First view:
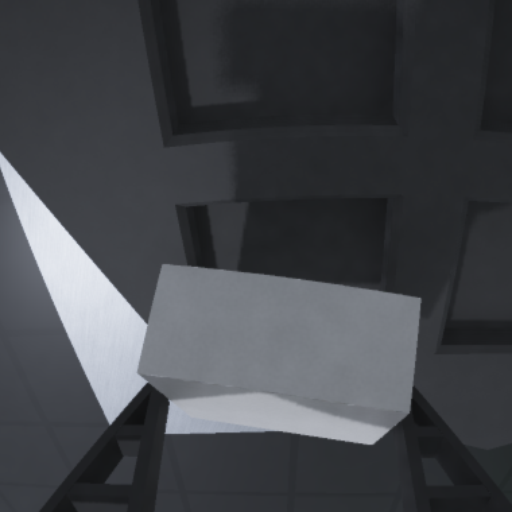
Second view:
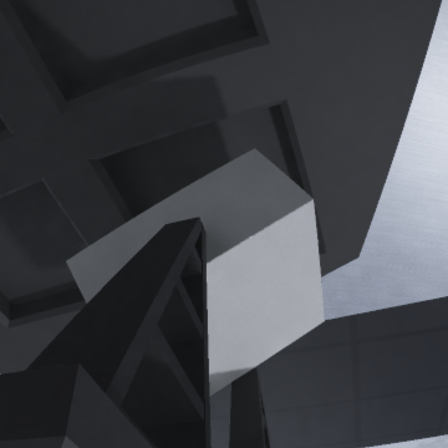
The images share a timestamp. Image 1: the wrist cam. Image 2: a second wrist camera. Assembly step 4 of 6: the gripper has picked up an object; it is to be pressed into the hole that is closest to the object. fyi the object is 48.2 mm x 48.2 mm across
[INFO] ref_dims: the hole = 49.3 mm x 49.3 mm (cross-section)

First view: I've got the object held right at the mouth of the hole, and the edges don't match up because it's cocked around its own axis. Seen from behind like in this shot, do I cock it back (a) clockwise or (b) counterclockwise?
b
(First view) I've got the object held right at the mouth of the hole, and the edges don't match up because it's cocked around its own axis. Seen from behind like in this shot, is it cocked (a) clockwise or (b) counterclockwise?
a
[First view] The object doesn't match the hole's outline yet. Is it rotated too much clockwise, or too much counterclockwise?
It's rotated too much clockwise.
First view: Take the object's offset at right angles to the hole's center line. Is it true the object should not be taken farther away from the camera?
No
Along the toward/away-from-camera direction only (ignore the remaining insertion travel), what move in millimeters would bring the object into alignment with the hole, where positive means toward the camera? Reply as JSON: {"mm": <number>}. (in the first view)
{"mm": -6}
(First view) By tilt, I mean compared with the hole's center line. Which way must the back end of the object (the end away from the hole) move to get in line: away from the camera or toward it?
Toward it
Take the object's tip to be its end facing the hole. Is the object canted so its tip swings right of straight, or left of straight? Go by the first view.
Right
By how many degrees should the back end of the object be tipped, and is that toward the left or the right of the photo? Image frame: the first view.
9°, toward the right.
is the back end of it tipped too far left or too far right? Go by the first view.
left
